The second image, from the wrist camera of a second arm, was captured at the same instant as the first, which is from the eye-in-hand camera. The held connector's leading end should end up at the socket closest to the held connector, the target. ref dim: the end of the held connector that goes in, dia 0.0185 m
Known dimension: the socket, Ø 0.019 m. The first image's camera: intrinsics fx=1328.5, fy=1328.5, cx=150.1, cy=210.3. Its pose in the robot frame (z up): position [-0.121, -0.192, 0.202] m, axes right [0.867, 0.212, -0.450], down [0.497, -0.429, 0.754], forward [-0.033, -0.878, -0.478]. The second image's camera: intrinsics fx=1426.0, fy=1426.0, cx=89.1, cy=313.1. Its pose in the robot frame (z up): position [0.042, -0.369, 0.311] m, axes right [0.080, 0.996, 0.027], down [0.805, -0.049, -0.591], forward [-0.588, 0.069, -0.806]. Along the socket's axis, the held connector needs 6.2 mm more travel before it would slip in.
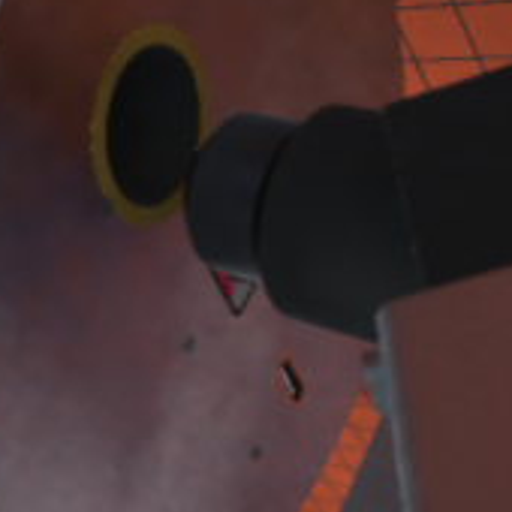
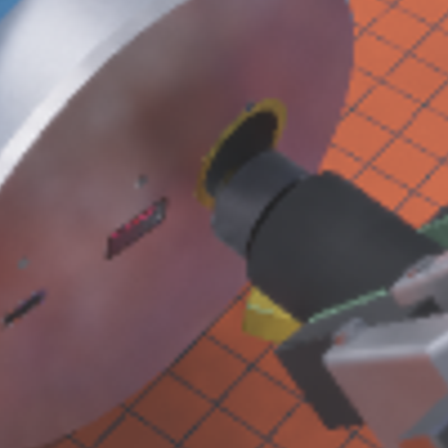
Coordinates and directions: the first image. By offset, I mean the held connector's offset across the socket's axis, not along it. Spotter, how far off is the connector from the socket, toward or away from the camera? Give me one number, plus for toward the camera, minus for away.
-5 mm
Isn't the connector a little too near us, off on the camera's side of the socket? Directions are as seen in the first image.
No
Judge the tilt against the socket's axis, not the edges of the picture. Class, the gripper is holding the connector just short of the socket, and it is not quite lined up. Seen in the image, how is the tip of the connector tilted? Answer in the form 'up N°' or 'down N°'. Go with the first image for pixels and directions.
up 5°
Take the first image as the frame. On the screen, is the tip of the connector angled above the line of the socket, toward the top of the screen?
Yes
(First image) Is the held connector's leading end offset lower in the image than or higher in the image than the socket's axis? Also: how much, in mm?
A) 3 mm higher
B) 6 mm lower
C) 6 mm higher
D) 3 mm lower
B
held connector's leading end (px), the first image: [216, 186]
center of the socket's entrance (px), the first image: [154, 126]
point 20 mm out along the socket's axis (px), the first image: [308, 143]
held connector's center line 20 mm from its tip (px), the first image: [368, 224]
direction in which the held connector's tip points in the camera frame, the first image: [-0.78, -0.21, 0.58]
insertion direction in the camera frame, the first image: [-0.81, -0.12, 0.57]
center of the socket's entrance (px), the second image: [241, 153]
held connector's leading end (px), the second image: [238, 187]
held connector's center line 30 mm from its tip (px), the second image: [366, 283]
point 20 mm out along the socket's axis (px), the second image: [324, 217]
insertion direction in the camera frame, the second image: [-0.68, -0.60, 0.42]
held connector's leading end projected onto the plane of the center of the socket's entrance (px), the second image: [213, 168]
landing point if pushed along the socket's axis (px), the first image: [171, 180]
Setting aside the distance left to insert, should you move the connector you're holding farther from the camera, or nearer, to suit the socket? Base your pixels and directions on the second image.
Farther
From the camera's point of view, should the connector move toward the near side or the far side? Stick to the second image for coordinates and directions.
Toward the far side.
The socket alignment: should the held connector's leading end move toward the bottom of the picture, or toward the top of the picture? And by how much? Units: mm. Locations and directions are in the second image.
up, 5 mm
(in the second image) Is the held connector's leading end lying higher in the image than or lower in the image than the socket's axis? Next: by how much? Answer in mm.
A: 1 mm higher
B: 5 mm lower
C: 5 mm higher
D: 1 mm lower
B
